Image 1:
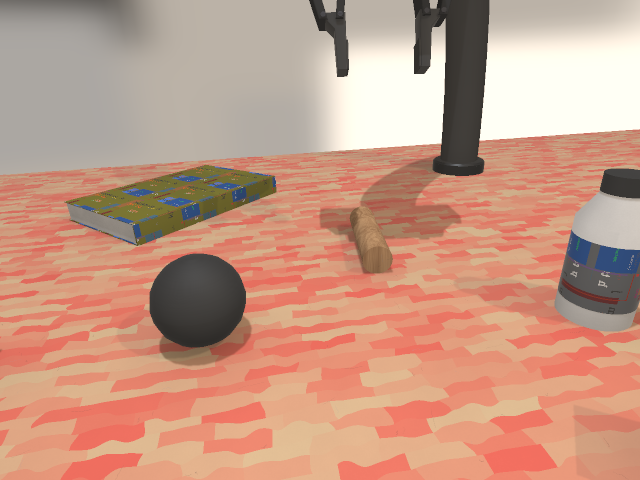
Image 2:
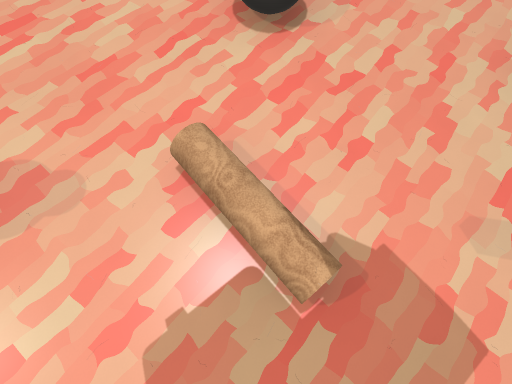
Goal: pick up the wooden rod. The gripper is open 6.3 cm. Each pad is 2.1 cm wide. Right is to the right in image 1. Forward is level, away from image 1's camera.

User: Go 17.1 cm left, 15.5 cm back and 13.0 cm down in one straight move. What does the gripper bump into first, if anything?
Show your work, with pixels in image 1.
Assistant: Path of the gripper's tip: (382, 71) to (163, 284)
Height above the table: 17.9 cm to 4.9 cm
After 24.9 cm, a finger hits the ball at (226, 265).
Answer: The ball
